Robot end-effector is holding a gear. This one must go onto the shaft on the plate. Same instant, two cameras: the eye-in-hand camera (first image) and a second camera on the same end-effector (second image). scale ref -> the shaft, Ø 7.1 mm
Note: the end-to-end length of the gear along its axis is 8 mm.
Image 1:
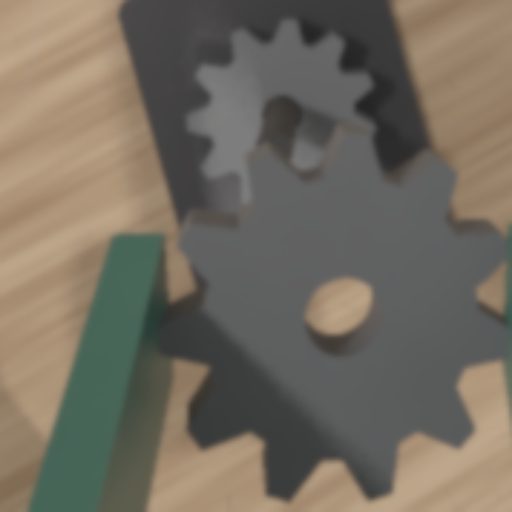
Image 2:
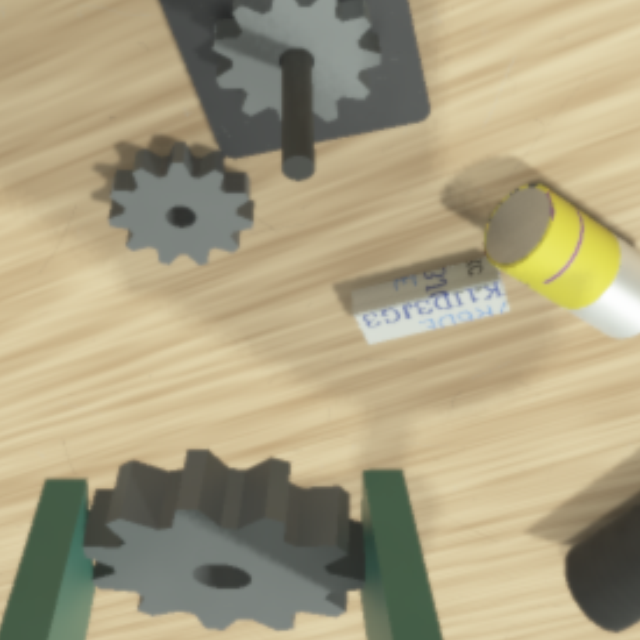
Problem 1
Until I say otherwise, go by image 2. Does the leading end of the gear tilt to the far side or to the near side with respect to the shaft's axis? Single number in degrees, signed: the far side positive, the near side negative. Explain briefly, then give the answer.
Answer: If it were straight, the gear would be seen about 62° from end-on
It's seen about 65° from end-on
Its back end leans 65 - 62 = 3° to the far side, so its leading end points to the near side
=> -3
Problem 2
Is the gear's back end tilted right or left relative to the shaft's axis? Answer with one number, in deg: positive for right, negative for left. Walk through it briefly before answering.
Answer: Leading end at [230, 519]
10 mm back along its center line: [220, 587]
If it were straight, that would be at [227, 586]
The difference has a component of 6.8 px left
At about 7.19 px/mm, that's 6.8 / 7.19 = 0.9 mm
Its back end leans asin(0.9 / 10) = 5° that way, so its leading end points right
=> -5
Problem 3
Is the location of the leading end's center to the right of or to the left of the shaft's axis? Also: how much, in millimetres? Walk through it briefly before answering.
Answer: Leading end at [230, 519], shaft at [298, 168]
Gap along the axis ≈ 79.0 mm
Pushed straight on, it lands at [246, 163]
Its miss has a component of 52.5 px left
Scale that way ≈ 4.8 px/mm
Offset = 52.5 / 4.8 = 10.9 mm
=> Left, 10.9 mm
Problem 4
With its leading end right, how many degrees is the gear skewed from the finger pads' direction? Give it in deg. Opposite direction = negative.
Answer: 7
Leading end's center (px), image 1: [336, 296]
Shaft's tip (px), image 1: [273, 151]
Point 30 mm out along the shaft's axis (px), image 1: [264, 191]
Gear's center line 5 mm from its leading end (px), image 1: [340, 308]
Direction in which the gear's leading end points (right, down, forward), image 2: [0.06, -0.69, 0.72]
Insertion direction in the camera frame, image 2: [-0.03, -0.66, 0.75]
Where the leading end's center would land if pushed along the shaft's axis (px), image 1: [334, 156]
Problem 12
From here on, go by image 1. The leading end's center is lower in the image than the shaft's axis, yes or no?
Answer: Yes
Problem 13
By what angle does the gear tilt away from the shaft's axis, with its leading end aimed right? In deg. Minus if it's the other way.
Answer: -5
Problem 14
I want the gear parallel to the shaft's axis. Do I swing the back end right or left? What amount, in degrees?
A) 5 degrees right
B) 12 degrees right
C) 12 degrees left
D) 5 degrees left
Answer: D
